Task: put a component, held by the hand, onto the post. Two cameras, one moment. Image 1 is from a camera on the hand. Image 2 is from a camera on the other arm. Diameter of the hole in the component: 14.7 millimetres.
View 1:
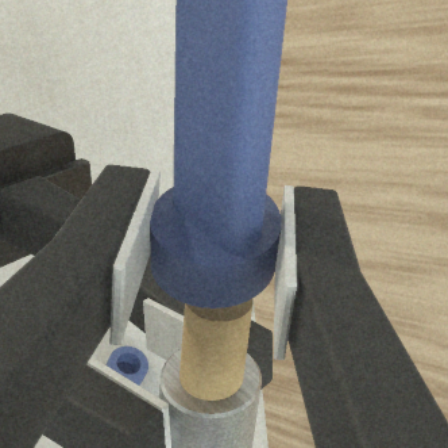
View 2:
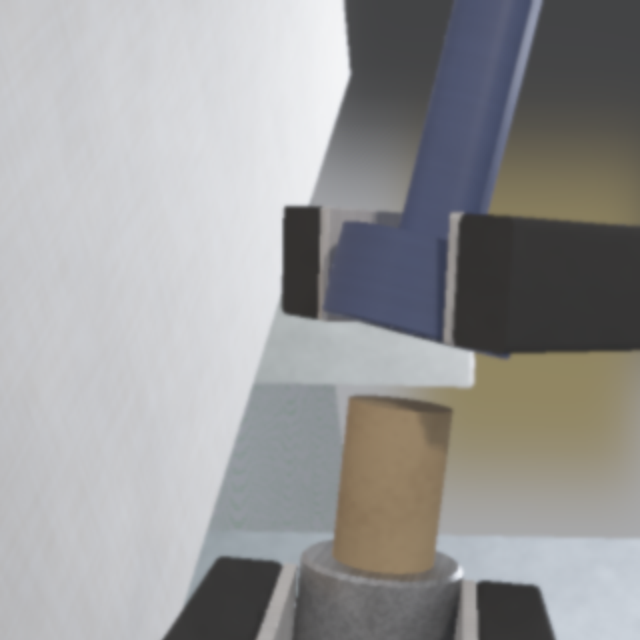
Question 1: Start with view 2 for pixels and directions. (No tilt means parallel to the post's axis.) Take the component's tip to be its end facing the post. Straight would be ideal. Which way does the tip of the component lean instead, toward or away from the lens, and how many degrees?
Toward the lens, 5°
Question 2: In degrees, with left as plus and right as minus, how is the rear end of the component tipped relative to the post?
-7°
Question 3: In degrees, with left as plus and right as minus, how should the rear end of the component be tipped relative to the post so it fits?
+7°
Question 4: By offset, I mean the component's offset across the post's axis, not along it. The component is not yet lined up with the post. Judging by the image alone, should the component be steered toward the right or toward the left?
Toward the left
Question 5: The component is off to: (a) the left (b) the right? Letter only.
b
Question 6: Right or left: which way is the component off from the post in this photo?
It's off to the right.
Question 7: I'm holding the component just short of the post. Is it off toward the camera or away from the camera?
It's off toward the camera.
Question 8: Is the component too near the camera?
Yes
